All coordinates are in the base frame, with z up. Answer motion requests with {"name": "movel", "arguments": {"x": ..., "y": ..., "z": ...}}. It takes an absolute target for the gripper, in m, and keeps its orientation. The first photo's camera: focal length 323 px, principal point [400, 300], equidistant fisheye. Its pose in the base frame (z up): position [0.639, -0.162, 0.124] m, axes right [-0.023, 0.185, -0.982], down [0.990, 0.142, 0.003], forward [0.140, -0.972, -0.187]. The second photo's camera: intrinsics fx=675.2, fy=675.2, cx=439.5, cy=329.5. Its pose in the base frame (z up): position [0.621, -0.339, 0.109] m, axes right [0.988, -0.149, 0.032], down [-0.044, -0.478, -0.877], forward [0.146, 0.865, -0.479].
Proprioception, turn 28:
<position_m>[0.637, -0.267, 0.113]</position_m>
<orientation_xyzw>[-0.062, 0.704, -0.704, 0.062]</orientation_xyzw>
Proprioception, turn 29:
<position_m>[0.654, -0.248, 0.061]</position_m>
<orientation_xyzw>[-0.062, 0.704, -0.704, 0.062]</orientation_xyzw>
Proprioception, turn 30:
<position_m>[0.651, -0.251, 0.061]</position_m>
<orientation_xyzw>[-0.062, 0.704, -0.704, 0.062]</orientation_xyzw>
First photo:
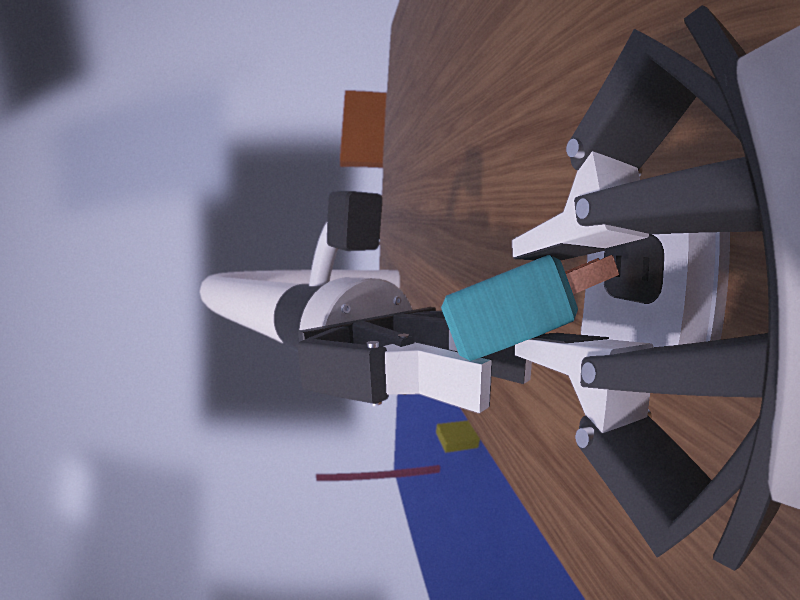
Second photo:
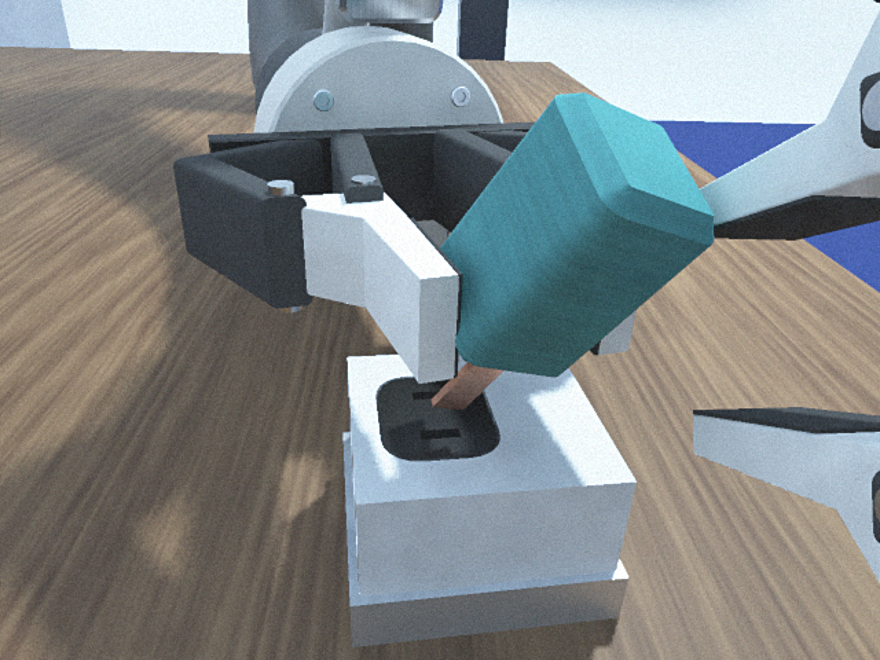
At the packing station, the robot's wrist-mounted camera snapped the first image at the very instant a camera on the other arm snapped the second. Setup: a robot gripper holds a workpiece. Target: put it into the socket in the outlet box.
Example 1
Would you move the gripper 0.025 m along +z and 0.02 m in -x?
{"name": "movel", "arguments": {"x": 0.631, "y": -0.251, "z": 0.086}}
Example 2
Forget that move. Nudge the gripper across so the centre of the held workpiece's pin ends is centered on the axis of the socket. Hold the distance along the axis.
{"name": "movel", "arguments": {"x": 0.651, "y": -0.249, "z": 0.061}}
